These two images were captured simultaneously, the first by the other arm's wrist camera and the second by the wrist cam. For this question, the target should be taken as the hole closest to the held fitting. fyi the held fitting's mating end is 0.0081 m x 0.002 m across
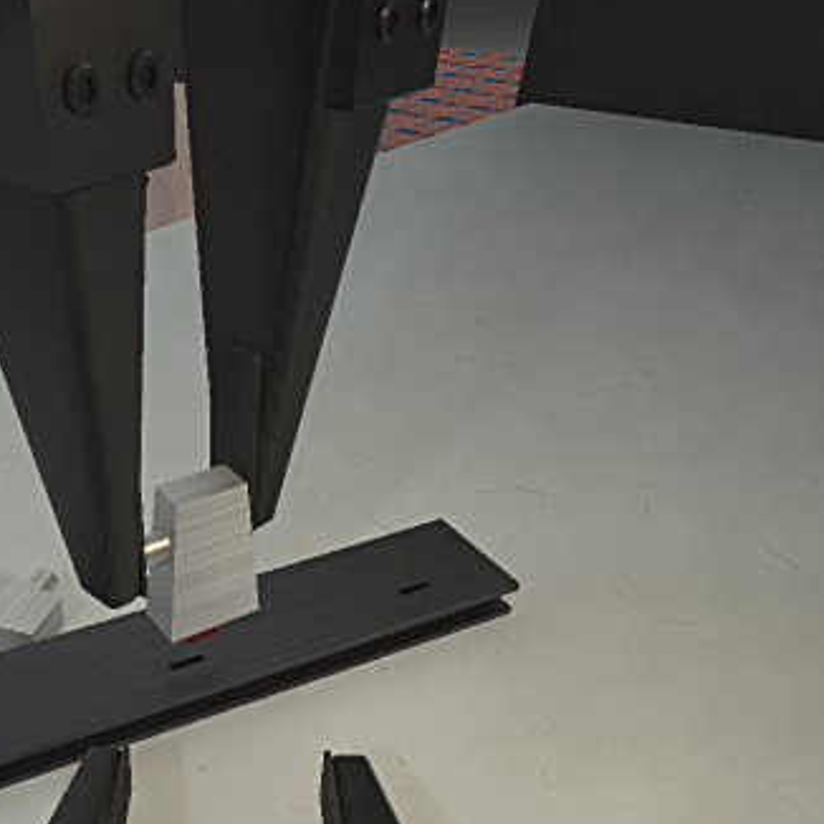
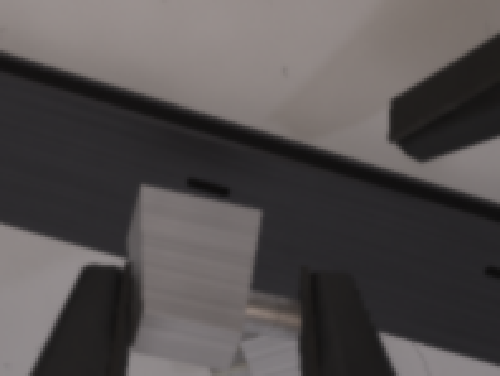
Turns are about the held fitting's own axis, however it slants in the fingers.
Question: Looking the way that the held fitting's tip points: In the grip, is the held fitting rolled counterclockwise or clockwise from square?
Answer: clockwise
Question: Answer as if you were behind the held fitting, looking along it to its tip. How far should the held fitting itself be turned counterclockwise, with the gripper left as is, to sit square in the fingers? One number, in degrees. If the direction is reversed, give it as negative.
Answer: 13
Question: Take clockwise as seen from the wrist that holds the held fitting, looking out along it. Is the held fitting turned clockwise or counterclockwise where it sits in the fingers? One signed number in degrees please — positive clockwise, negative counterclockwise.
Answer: 13
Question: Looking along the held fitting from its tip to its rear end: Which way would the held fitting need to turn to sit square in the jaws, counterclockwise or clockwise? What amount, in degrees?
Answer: 13° clockwise
